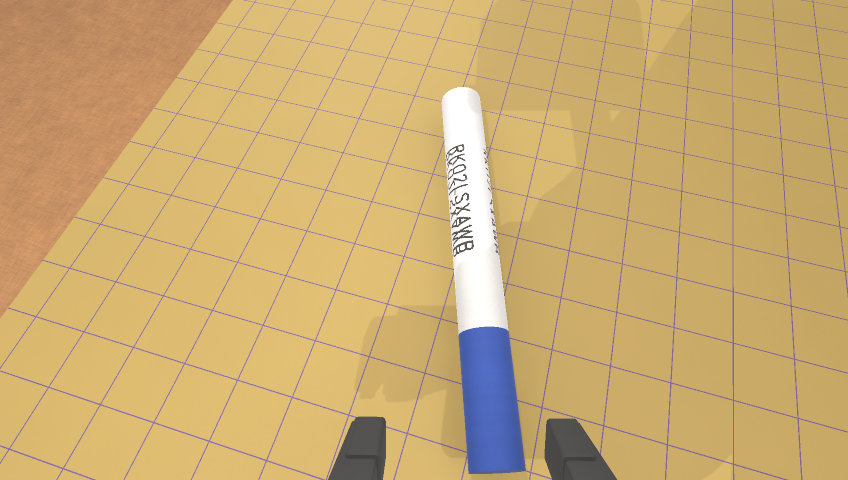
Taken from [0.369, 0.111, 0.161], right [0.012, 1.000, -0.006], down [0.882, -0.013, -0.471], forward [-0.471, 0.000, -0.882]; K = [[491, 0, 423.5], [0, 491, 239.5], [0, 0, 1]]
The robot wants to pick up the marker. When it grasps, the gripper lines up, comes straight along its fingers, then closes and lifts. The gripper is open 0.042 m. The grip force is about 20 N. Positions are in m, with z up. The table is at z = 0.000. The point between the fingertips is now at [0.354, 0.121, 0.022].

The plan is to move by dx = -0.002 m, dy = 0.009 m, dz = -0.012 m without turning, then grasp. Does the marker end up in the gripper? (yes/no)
yes
